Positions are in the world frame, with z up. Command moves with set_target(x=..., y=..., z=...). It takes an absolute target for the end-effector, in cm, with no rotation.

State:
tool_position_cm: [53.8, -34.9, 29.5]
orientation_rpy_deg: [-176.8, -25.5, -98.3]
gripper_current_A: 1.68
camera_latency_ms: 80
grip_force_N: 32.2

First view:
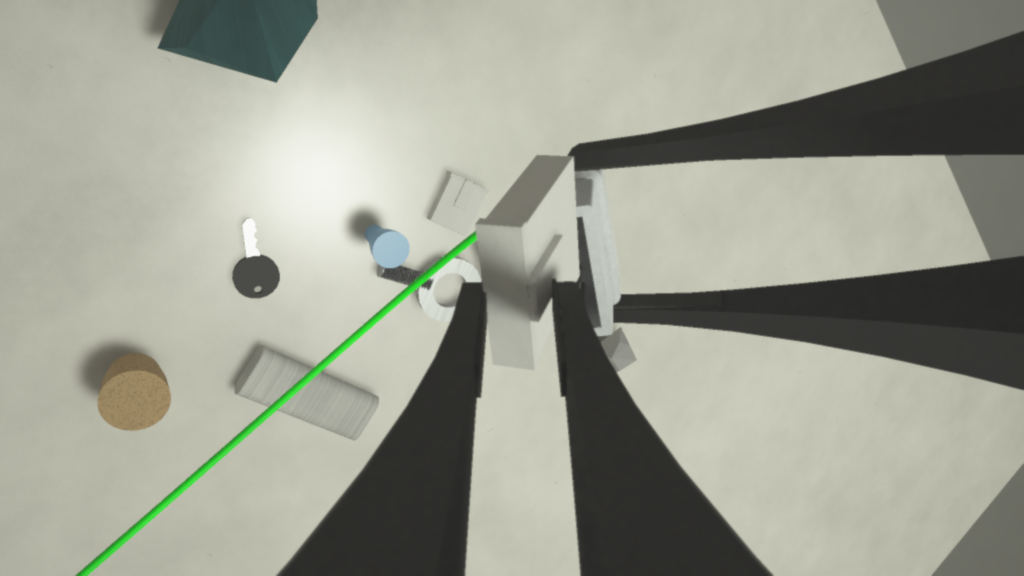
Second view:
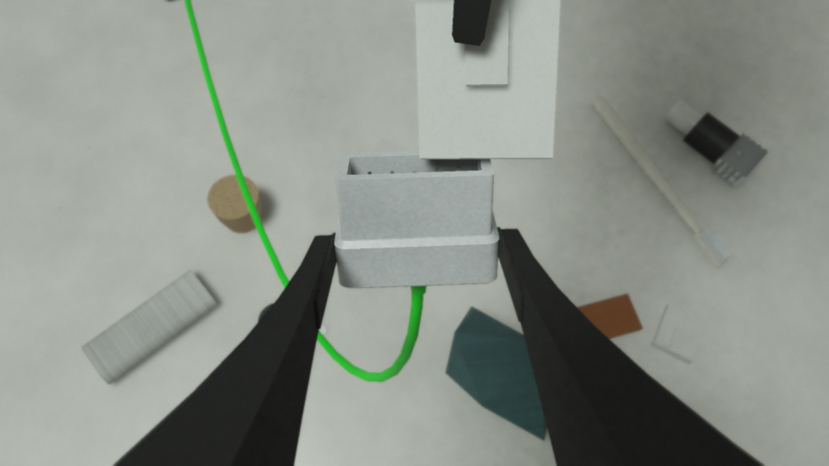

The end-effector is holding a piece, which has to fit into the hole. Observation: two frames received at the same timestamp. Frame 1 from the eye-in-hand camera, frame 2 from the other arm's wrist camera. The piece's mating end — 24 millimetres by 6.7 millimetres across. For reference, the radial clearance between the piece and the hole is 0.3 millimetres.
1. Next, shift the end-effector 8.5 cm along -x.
set_target(x=45.3, y=-34.9, z=29.5)
